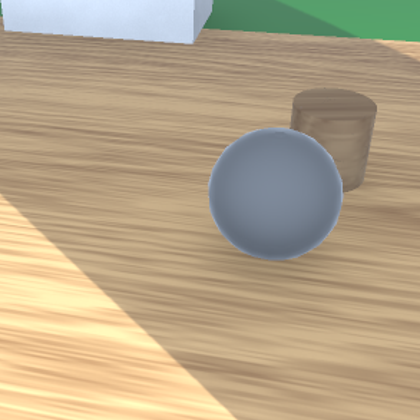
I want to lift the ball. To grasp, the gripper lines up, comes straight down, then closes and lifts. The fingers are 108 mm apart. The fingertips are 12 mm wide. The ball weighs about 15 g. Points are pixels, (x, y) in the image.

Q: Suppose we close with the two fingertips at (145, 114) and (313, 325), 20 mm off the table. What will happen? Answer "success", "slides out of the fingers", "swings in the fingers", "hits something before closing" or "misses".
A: slides out of the fingers
